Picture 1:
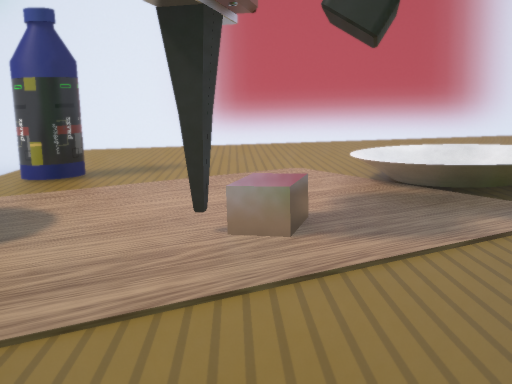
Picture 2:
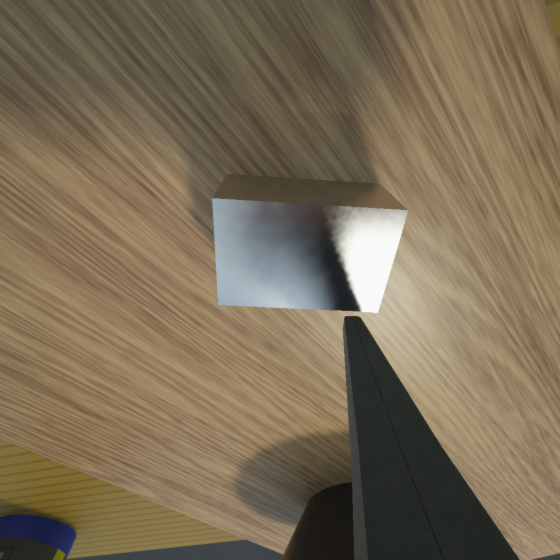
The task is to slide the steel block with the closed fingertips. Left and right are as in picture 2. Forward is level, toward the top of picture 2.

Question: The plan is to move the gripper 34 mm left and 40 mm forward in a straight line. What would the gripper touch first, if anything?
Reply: The steel block
